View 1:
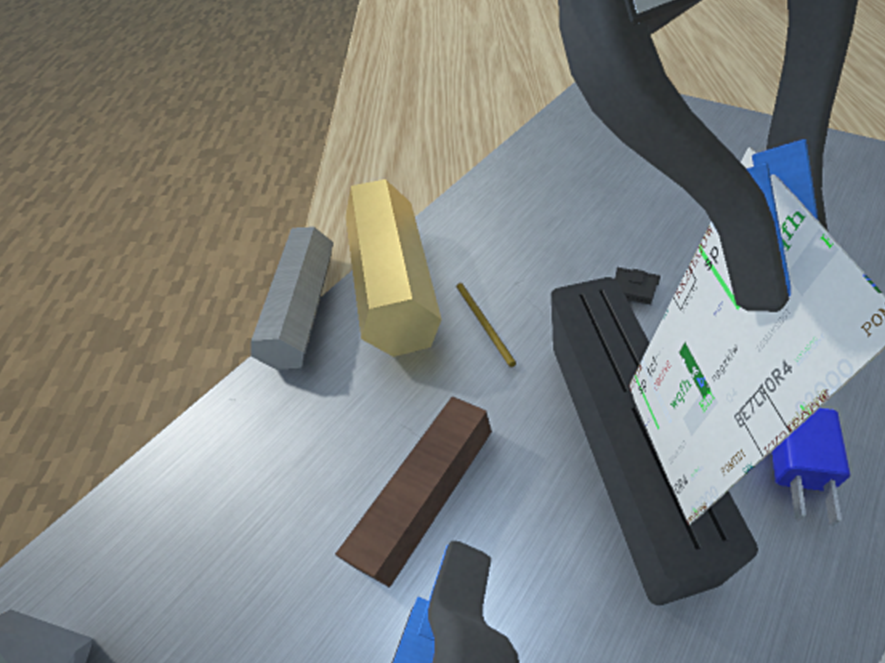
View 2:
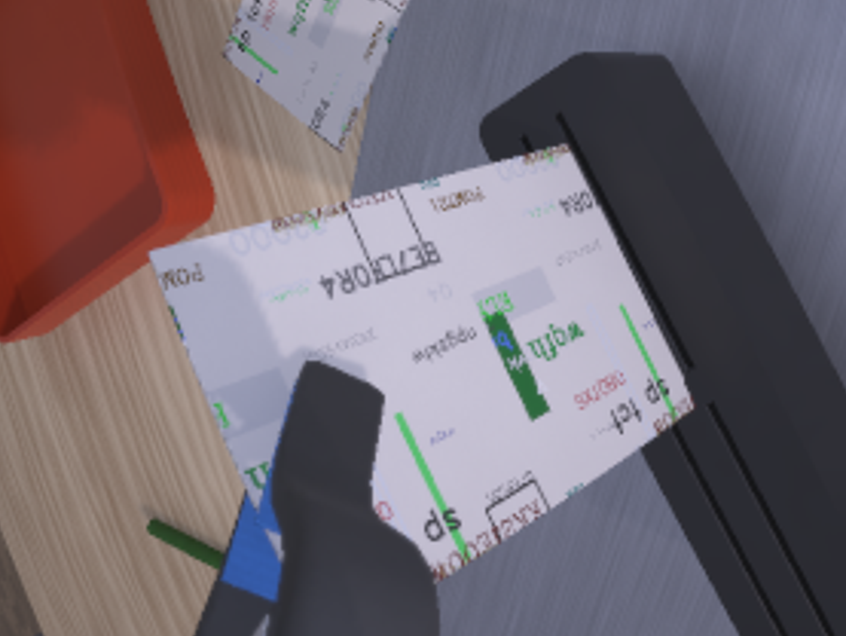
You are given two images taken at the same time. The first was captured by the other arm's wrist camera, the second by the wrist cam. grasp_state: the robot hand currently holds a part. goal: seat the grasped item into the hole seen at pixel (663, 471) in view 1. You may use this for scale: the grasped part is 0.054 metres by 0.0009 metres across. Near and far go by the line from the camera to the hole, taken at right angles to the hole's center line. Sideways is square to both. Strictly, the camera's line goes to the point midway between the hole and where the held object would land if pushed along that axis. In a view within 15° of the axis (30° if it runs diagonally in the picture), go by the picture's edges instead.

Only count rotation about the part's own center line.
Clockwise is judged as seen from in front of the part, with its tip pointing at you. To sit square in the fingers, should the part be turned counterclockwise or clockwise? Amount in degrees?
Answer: clockwise, 26 deg
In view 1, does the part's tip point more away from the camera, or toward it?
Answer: away
